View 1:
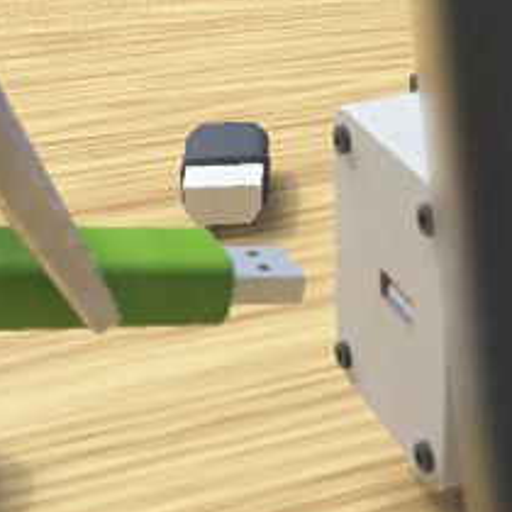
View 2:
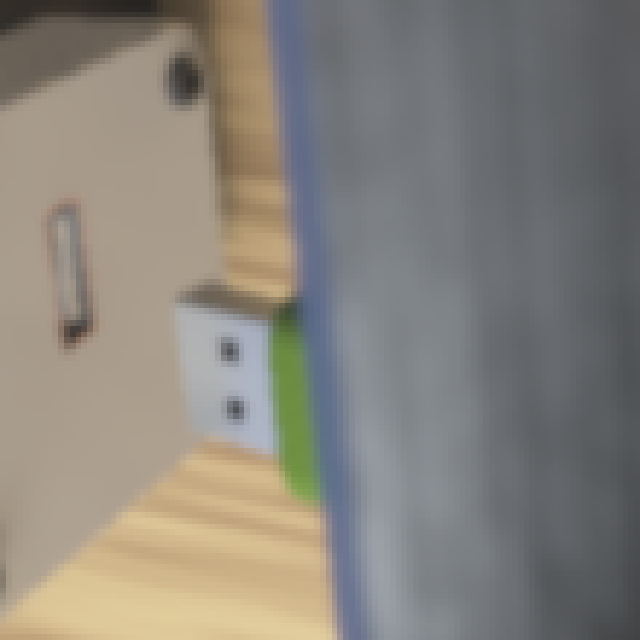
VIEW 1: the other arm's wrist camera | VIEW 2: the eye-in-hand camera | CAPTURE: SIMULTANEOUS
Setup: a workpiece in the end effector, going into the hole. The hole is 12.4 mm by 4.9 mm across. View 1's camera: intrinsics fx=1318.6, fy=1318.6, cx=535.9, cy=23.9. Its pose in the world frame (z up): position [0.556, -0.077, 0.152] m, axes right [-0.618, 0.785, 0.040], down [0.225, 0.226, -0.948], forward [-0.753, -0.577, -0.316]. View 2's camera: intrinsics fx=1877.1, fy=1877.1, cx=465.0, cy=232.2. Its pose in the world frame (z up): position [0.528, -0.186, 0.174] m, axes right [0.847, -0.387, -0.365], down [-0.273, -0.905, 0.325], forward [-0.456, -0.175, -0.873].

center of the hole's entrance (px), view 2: (70, 274)
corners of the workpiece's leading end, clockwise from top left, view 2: (171, 298), (208, 278), (223, 409), (187, 431)
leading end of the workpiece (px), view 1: (291, 274)
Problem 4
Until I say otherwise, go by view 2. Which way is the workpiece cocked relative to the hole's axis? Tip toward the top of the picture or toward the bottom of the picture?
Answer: up
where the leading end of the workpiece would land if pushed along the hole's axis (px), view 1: (388, 251)
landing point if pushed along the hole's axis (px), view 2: (32, 337)
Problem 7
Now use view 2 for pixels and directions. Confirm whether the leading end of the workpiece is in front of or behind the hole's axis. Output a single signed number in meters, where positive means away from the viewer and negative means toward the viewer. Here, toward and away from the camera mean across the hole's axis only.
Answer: -0.005
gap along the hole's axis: 0.016 m
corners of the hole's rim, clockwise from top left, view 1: (380, 267), (413, 302), (413, 330), (380, 294)
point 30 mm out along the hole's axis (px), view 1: (210, 345)
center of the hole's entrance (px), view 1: (396, 298)
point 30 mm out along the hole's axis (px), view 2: (381, 303)
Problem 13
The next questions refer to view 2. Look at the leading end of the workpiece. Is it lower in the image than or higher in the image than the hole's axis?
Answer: lower
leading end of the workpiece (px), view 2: (198, 355)
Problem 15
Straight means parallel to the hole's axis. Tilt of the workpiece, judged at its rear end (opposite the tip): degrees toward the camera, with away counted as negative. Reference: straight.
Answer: 11°
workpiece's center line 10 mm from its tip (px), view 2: (292, 380)
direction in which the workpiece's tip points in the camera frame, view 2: [-0.83, -0.16, 0.54]
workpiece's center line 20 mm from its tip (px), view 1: (161, 275)
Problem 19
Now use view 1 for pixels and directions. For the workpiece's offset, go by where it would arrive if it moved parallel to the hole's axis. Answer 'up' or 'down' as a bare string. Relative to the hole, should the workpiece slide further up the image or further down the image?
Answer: down
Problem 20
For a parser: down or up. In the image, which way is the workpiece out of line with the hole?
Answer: up
